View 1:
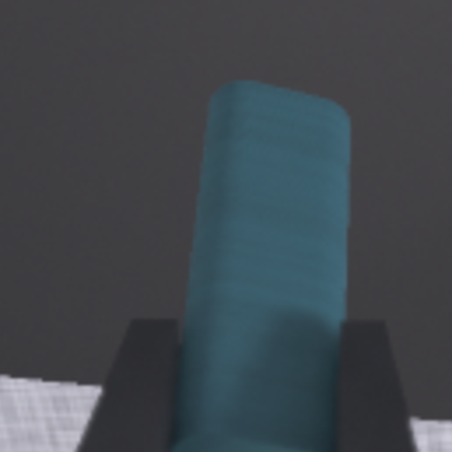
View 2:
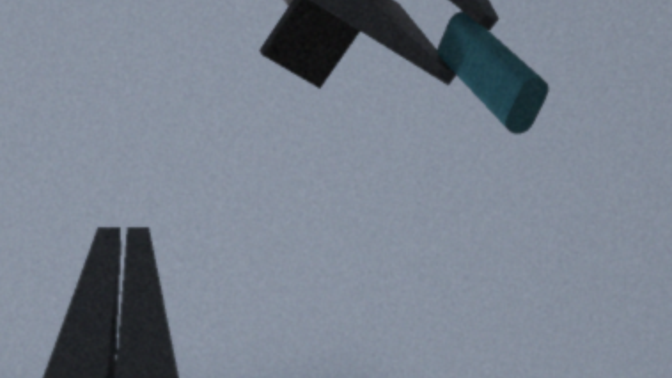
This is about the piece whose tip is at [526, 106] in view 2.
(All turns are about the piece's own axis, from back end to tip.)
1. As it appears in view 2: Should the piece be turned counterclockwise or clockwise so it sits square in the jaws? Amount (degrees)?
15.4° clockwise
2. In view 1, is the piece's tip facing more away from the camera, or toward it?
away
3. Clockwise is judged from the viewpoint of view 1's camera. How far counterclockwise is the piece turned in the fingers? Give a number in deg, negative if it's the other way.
-15.4
